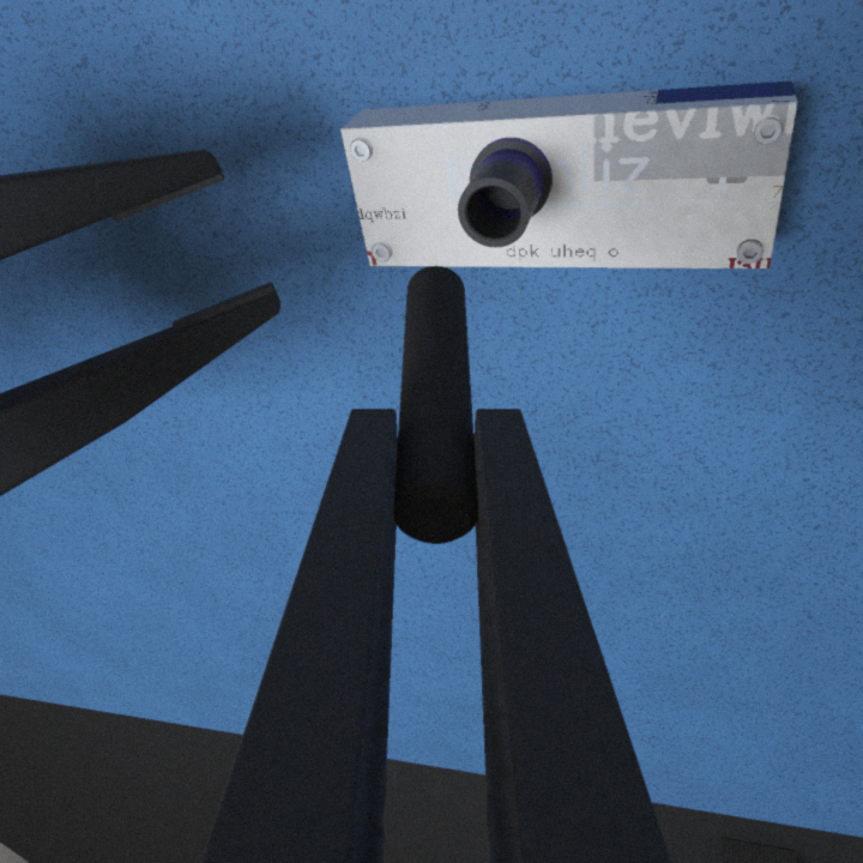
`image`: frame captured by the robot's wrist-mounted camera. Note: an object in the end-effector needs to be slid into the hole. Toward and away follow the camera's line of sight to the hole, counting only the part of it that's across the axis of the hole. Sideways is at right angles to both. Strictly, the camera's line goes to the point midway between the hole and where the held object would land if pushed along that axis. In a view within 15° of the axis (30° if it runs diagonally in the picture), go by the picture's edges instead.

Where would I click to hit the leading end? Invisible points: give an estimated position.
[435, 289]
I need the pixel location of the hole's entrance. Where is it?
[492, 213]
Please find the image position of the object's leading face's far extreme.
[426, 307]
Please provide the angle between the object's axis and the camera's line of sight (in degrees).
29
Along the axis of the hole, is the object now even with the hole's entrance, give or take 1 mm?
No
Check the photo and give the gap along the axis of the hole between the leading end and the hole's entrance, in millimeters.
45
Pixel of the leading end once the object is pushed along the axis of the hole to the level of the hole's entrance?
[488, 198]
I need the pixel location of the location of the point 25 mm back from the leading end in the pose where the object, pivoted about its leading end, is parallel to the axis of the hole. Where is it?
[395, 359]
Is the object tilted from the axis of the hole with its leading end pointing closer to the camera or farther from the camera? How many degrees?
8 deg farther
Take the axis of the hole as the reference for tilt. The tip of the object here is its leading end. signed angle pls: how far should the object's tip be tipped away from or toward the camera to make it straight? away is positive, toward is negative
-8°
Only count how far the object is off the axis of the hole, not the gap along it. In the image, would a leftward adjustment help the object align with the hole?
No
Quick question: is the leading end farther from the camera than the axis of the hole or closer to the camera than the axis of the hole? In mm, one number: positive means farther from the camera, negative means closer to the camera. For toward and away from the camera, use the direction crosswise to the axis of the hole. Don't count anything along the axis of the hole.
-3
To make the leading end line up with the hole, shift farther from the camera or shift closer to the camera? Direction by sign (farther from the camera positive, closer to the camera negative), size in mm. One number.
3
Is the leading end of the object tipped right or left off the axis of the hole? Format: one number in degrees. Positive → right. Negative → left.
-14
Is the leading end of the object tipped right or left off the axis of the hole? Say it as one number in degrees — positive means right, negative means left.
-14
